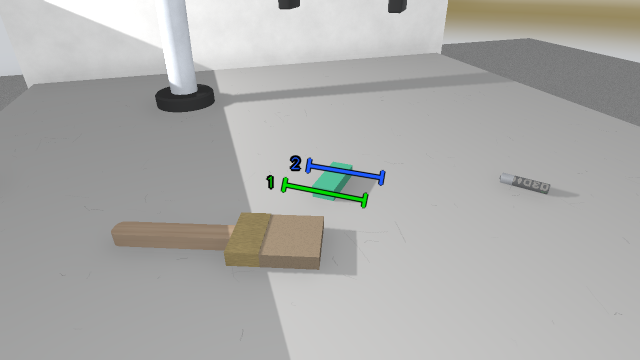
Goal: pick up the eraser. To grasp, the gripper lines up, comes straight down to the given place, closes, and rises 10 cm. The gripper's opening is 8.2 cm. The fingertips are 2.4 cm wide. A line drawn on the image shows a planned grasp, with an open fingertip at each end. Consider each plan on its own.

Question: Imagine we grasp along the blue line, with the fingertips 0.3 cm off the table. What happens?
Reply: It's held firmly, and lifts cleanly.

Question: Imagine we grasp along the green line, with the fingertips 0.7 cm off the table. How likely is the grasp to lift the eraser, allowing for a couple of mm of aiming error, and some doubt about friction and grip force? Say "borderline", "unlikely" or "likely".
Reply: likely
